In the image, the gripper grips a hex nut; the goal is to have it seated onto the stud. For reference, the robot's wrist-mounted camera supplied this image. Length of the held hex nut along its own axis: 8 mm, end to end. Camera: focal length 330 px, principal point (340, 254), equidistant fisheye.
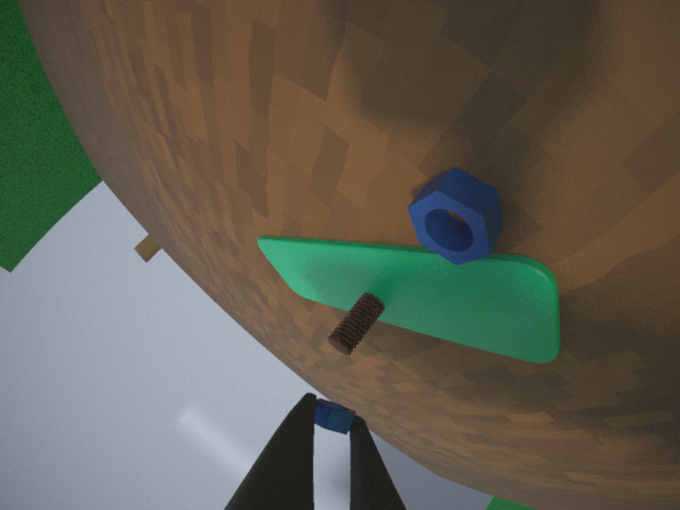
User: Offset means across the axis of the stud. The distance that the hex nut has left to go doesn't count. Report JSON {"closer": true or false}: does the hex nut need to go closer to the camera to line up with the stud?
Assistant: {"closer": true}

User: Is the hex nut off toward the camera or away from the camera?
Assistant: away from the camera

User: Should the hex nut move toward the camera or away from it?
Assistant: toward

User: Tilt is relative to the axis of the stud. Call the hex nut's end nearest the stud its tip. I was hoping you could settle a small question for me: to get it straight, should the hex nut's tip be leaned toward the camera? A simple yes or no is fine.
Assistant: No

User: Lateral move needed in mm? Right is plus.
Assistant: -12.4 mm

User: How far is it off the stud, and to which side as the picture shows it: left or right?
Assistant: 12.4 mm to the right

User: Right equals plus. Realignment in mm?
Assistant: -12.4 mm

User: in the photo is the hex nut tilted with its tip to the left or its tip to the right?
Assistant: left

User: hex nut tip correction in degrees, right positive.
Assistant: 17
